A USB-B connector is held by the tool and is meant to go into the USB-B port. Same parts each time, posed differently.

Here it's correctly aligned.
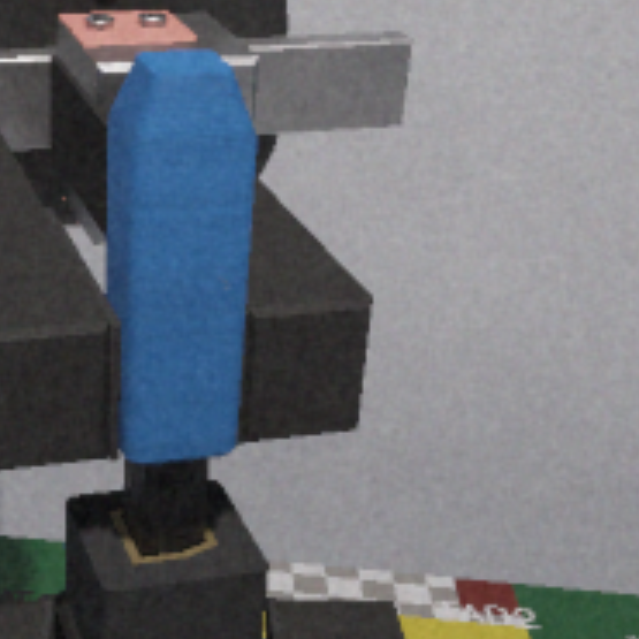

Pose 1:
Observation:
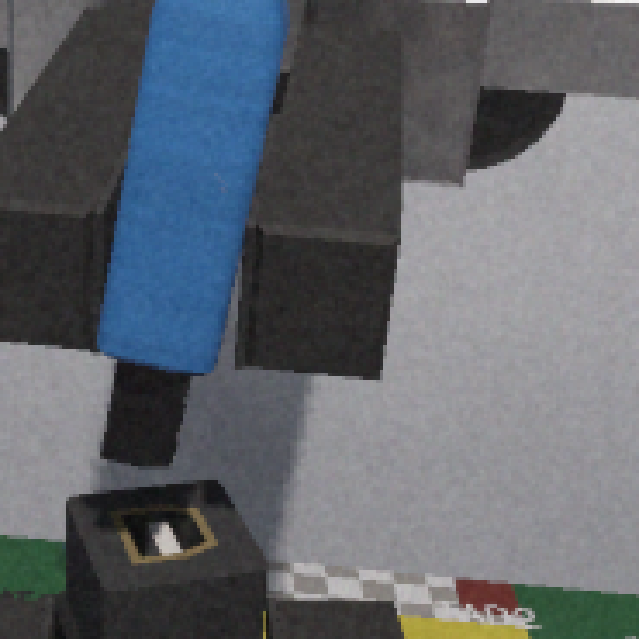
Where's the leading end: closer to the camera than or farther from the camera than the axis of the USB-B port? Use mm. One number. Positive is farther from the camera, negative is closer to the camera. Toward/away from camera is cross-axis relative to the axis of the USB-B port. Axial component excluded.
-1
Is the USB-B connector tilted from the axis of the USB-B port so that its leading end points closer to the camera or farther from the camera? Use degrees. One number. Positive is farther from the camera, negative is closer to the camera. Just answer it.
-3
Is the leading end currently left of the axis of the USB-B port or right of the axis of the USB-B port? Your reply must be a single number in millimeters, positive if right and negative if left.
-3
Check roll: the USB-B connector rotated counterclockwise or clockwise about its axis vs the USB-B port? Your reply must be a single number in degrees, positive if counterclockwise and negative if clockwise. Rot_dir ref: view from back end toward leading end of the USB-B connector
-24
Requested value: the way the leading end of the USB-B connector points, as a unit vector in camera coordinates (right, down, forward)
[-0.16, 0.87, 0.46]

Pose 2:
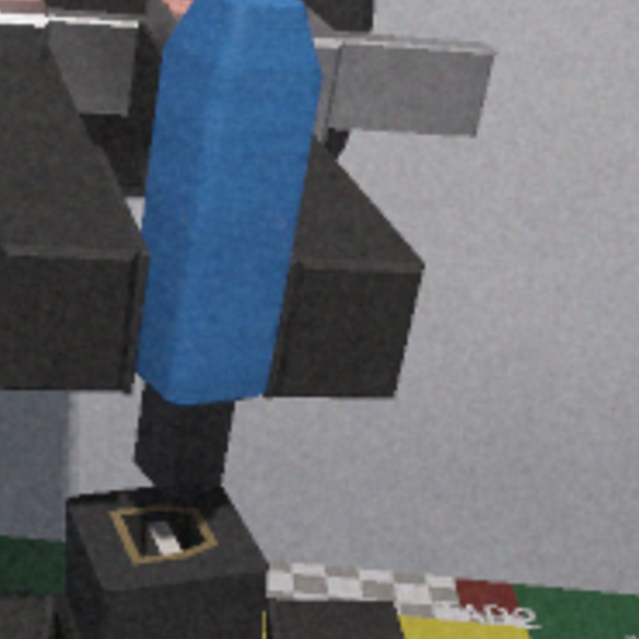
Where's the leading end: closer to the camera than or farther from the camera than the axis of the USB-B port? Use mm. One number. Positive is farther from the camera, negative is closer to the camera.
2
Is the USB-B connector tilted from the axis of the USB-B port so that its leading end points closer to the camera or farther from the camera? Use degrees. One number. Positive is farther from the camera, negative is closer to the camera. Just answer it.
-1
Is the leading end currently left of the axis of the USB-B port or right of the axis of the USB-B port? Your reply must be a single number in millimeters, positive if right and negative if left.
1
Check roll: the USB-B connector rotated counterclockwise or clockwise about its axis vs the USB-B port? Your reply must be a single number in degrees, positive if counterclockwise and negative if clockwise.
12
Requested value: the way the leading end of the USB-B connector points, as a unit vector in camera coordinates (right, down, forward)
[-0.11, 0.87, 0.49]

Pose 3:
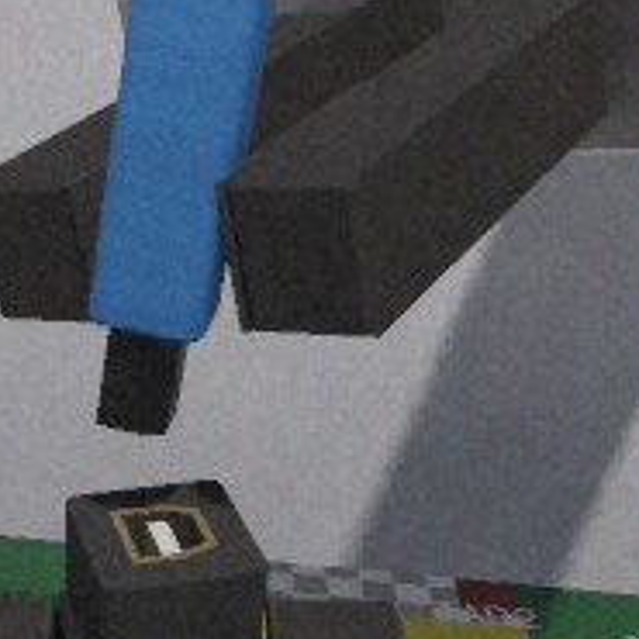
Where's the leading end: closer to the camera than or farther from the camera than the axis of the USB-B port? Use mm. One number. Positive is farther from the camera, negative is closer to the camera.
3
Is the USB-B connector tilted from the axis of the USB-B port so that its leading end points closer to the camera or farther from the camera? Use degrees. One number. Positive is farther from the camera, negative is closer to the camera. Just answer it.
-2
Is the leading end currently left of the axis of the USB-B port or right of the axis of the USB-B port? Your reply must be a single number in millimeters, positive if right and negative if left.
-3
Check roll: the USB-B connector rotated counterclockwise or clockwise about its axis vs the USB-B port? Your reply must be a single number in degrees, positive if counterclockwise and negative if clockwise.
-28
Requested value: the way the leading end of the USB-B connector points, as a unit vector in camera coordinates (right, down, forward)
[-0.14, 0.87, 0.48]

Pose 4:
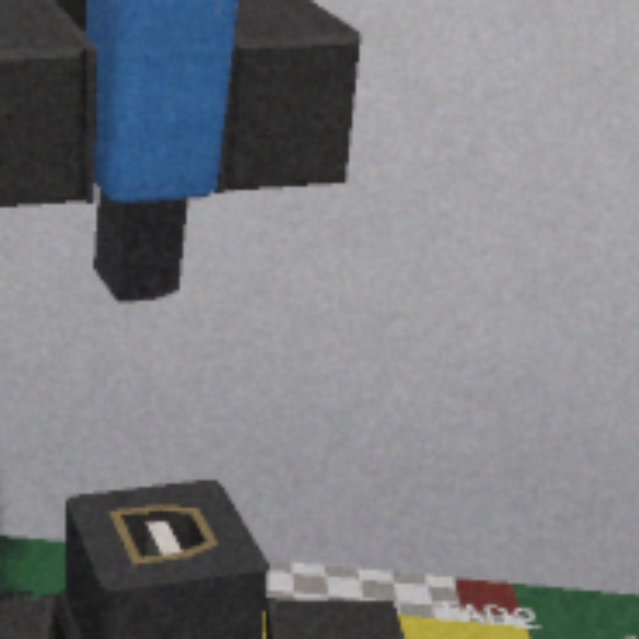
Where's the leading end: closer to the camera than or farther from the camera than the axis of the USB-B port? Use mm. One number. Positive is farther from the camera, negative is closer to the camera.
11
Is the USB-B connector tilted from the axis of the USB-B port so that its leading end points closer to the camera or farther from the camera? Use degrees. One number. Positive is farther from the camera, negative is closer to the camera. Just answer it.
3
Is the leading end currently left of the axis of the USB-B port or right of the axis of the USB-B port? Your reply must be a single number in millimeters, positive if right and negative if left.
-4
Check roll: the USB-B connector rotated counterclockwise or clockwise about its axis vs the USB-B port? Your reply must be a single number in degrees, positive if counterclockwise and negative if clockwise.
5
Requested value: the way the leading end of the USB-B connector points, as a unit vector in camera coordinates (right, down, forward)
[-0.07, 0.83, 0.55]

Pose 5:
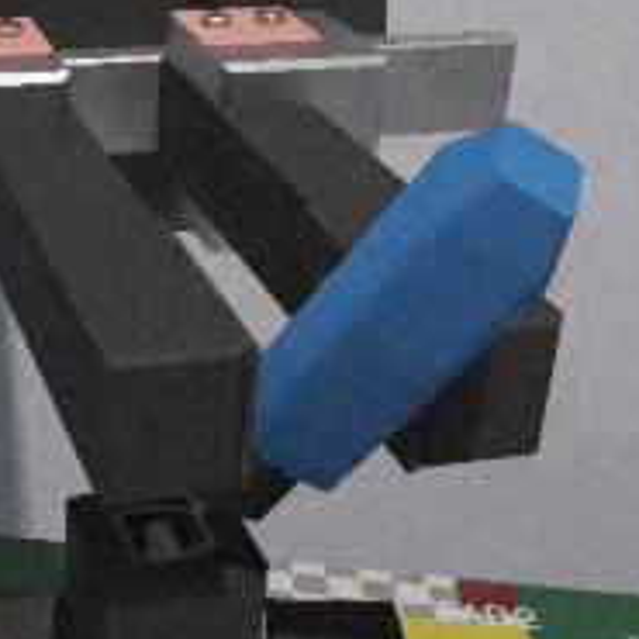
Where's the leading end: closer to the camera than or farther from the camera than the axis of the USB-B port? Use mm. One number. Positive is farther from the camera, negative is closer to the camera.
-3
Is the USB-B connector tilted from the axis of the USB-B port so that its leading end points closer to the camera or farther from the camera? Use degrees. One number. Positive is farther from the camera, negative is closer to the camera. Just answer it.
24
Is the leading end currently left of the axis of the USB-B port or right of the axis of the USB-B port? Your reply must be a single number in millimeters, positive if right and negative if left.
7
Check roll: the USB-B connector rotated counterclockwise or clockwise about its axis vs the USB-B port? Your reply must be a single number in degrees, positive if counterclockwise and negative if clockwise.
-27
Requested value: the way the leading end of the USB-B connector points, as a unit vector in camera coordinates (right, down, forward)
[-0.41, 0.50, 0.76]

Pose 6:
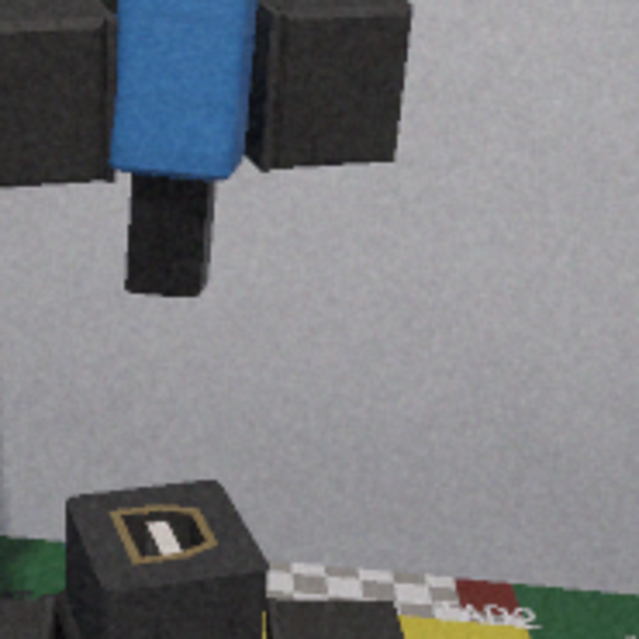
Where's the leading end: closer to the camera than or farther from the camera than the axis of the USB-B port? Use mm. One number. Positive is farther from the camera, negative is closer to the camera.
2
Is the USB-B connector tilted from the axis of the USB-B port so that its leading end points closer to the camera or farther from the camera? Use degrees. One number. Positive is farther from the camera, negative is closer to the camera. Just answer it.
-9
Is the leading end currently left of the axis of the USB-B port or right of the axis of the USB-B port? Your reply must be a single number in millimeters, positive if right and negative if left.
-1
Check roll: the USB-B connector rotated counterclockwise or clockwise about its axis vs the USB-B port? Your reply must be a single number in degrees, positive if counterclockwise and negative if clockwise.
-26
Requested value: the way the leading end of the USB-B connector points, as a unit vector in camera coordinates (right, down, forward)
[-0.06, 0.93, 0.36]

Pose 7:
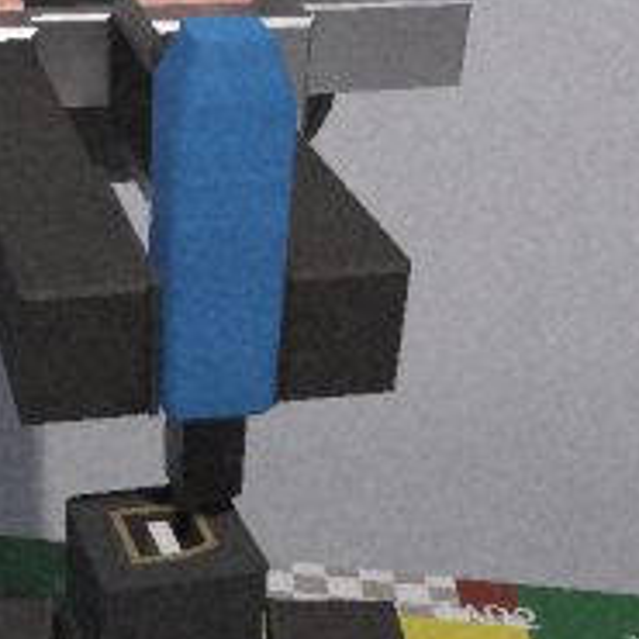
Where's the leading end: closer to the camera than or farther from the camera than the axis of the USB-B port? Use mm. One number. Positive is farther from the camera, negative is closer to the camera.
6
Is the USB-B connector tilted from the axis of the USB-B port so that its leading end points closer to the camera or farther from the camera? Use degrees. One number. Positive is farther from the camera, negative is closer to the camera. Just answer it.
2
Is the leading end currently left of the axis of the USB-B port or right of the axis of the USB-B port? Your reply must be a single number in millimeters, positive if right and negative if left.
4
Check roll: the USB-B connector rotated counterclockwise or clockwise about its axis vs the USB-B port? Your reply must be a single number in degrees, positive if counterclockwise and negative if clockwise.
-3
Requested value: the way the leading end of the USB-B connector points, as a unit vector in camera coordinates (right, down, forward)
[-0.02, 0.85, 0.53]
